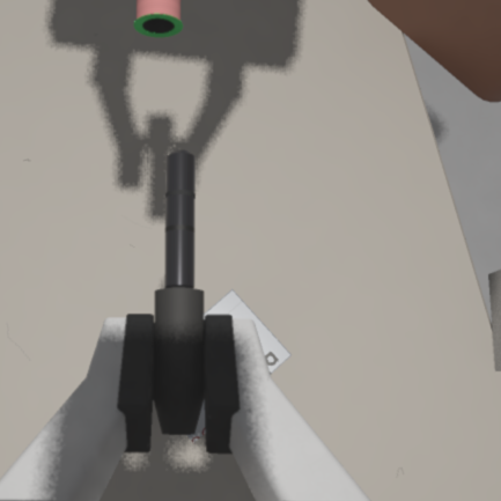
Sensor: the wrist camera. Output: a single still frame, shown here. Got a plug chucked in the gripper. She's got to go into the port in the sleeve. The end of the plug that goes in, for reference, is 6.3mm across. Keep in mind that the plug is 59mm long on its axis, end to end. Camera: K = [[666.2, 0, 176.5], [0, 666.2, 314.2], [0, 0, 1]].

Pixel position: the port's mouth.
(158, 25)
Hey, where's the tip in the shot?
(180, 153)
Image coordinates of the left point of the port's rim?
(142, 25)
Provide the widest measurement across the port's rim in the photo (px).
32 px
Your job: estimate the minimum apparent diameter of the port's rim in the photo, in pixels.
15 px
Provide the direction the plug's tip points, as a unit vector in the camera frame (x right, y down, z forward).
[0.01, -0.99, 0.11]
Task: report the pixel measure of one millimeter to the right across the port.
4.7
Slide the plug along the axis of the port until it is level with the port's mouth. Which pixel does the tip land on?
(182, 30)
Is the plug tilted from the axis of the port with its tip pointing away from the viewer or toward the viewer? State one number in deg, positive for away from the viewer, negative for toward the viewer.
4
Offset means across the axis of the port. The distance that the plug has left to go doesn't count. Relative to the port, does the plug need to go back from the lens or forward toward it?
Forward toward the lens, 1.7 mm.
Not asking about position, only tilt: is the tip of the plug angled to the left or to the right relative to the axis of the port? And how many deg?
0°
